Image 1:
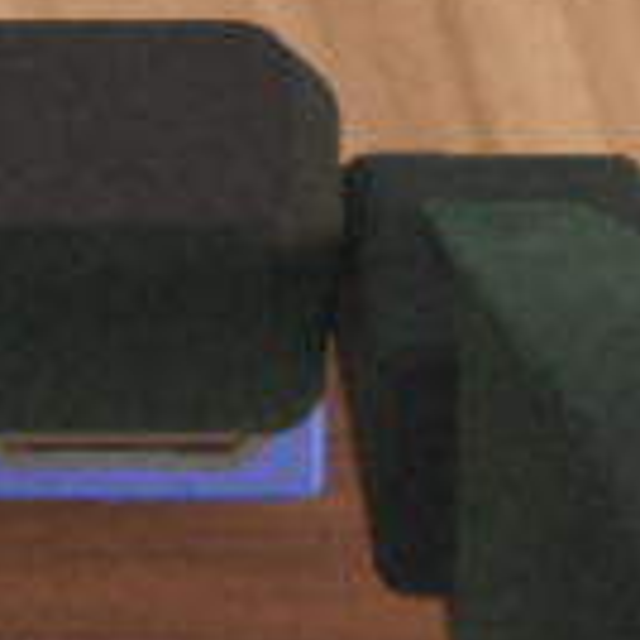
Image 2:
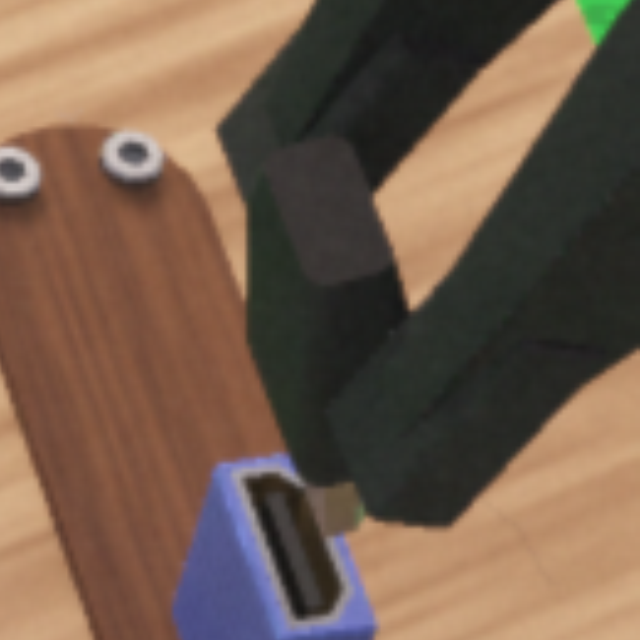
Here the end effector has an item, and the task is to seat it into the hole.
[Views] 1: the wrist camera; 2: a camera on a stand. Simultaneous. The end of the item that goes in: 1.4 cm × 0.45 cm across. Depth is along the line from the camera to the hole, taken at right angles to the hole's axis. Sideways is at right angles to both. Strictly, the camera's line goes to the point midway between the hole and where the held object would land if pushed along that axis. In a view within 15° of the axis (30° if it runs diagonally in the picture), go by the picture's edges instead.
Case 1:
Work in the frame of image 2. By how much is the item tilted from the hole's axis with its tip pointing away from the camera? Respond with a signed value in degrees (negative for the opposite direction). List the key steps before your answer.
Tip at (324, 461)
30 mm back along its center line: (327, 244)
If it were straight, that would be at (403, 222)
The difference has a component of 37.4 px toward the camera
At about 10.36 px/mm, that's 37.4 / 10.36 = 3.6 mm
Its back end leans asin(3.6 / 30) = 7° that way, so its tip points away from the camera
Answer: 7
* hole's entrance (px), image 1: (118, 397)
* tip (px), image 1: (117, 386)
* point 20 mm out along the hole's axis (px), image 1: (116, 374)
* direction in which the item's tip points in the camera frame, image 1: [0.02, 0.40, 0.92]
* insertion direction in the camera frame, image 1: [0.01, 0.21, 0.98]
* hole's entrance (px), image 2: (296, 544)
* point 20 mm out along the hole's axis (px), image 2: (346, 393)
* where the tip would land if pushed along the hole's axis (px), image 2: (296, 544)
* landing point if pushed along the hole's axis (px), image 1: (118, 398)
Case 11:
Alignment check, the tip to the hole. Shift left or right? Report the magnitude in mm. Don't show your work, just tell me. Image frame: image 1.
0.0 mm
